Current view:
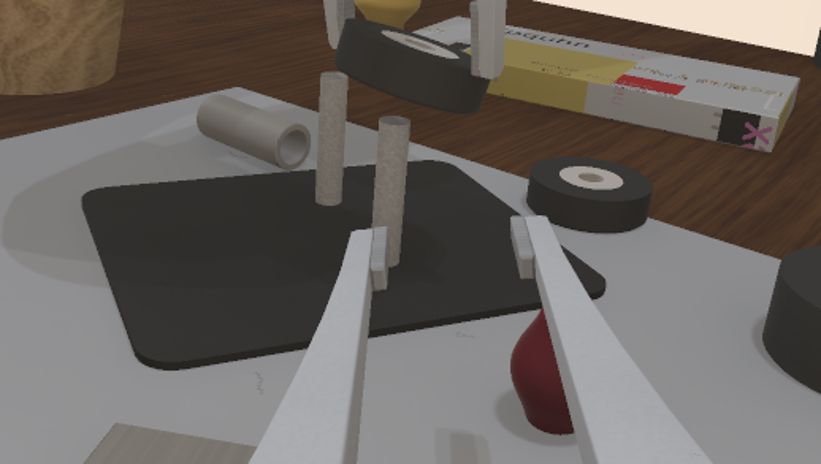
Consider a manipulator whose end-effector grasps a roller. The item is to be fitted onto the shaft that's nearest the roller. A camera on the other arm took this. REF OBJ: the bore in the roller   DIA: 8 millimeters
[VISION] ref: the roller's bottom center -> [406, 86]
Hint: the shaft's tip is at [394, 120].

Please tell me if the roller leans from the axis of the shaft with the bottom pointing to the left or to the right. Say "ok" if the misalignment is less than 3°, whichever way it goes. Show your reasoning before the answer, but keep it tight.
Bottom at [406, 86]
10 mm back along its center line: [419, 47]
If it were straight, that would be at [409, 46]
The difference has a component of 9.9 px to the right
At about 4.15 px/mm, that's 9.9 / 4.15 = 2.4 mm
Its back end leans asin(2.4 / 10) = 14° that way, so its bottom points to the left
Answer: left
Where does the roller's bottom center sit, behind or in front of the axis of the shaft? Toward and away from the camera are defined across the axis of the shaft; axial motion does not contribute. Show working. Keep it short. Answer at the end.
Bottom at [406, 86], shaft at [394, 120]
Gap along the axis ≈ 8.0 mm
Pushed straight on, it lands at [403, 117]
Its miss has a component of 3.5 px away from the viewer
Scale that way ≈ 1.22 px/mm
Offset = 3.5 / 1.22 = 2.9 mm
Answer: behind
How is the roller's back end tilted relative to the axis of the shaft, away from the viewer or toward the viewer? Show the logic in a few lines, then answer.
If it were straight, the roller would be seen about 75° from end-on
It's seen about 80° from end-on
Its back end leans 80 - 75 = 5° away from the viewer, so its bottom points toward the viewer
Answer: away
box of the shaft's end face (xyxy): [379, 115, 410, 125]
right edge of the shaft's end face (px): [410, 121]
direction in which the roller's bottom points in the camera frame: [-0.32, 0.91, 0.27]
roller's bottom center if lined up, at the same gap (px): [397, 89]
